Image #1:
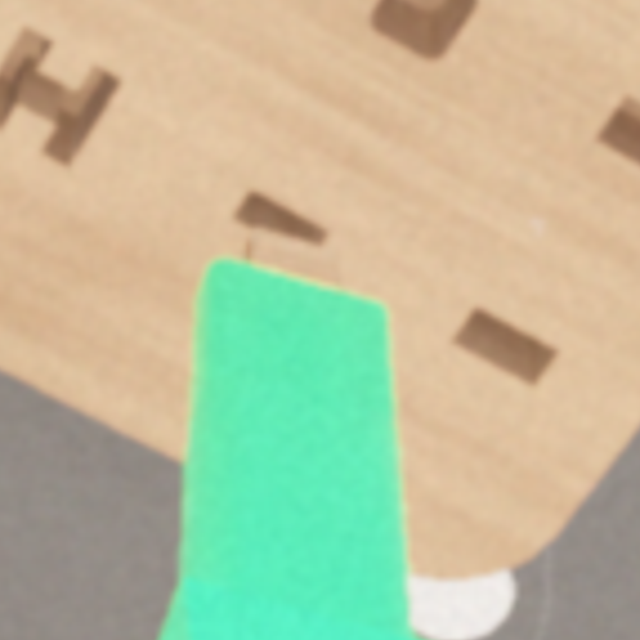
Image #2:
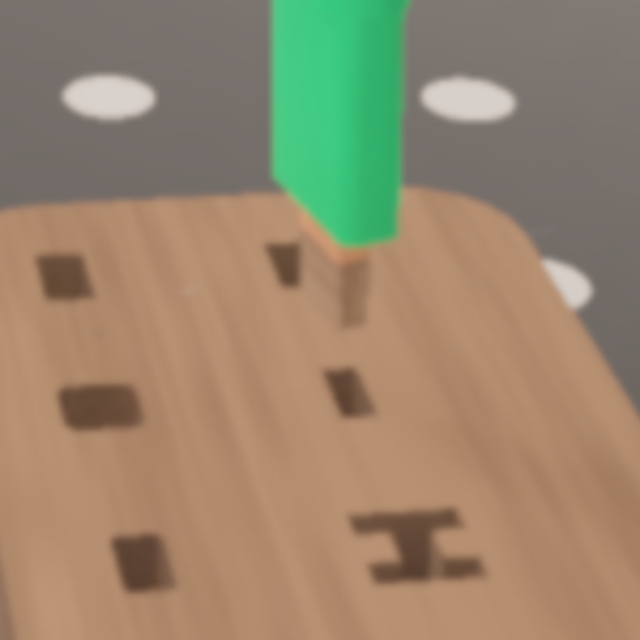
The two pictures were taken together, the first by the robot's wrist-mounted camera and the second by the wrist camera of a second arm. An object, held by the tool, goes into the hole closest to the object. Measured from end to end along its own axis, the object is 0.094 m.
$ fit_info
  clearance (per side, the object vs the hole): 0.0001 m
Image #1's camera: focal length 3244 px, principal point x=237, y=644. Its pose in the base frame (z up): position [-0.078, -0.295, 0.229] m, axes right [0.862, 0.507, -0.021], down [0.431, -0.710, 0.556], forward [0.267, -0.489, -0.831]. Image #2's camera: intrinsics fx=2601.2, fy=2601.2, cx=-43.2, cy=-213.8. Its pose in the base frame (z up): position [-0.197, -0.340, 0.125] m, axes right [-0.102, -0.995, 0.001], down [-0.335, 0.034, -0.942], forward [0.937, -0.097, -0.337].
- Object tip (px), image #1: x=291, y=255
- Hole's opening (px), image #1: x=281, y=225
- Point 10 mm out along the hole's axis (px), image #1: x=279, y=287
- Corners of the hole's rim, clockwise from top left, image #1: x=250, y=187, x=331, y=231, x=311, y=262, x=230, y=218
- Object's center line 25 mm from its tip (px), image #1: x=293, y=415
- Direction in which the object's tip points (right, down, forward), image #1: [0.01, -0.52, 0.85]
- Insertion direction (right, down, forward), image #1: [0.02, -0.56, 0.83]
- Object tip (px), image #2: x=333, y=307
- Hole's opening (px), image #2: x=349, y=392
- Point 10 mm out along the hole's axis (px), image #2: x=356, y=280
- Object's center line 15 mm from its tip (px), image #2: x=335, y=135
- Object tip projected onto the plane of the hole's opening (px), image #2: x=328, y=394
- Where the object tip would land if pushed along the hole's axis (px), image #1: x=291, y=206

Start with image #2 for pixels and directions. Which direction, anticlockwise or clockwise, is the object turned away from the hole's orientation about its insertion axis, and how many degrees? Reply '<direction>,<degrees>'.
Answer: anticlockwise,13

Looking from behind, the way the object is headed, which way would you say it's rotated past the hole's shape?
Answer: Counterclockwise.

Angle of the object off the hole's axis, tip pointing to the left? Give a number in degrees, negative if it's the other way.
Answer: -2

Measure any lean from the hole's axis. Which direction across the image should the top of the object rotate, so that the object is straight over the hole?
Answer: Right
